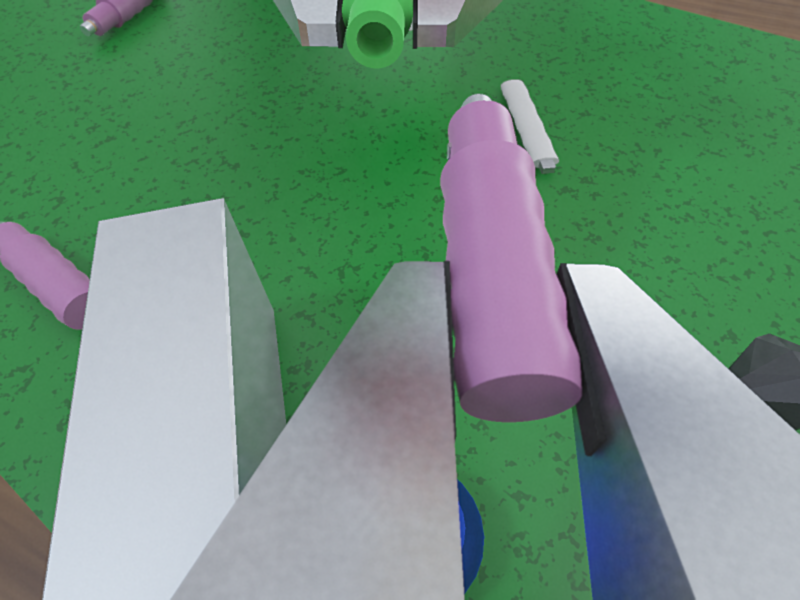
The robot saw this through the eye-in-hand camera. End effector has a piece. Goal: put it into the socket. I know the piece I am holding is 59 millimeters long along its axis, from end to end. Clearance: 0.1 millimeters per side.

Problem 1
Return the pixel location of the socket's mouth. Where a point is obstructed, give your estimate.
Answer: (374,40)
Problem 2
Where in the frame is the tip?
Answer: (476,107)
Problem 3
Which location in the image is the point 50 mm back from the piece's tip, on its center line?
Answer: (510,337)
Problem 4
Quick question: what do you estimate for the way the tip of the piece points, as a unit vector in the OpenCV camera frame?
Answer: [0.00, -0.82, 0.57]
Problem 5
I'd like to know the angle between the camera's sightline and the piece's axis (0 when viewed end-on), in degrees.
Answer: 34°
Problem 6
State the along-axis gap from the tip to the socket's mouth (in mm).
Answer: 1.0 mm
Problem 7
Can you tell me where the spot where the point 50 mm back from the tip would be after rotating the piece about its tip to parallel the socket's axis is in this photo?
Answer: (503,336)
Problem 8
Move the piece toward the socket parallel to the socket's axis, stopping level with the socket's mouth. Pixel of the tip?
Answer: (476,104)
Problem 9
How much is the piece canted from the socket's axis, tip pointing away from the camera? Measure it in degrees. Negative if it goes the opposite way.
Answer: 0
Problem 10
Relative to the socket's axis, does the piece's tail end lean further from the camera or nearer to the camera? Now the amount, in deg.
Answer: 0°
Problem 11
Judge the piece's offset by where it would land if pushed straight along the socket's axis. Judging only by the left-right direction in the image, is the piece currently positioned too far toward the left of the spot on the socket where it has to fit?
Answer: No
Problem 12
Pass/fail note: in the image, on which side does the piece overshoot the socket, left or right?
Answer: Right
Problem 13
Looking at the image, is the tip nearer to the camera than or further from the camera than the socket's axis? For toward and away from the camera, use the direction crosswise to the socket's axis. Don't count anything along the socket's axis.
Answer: Further
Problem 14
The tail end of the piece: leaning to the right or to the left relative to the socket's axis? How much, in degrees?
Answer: Right, 1°
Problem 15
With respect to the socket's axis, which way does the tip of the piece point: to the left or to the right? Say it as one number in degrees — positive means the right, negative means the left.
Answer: -1
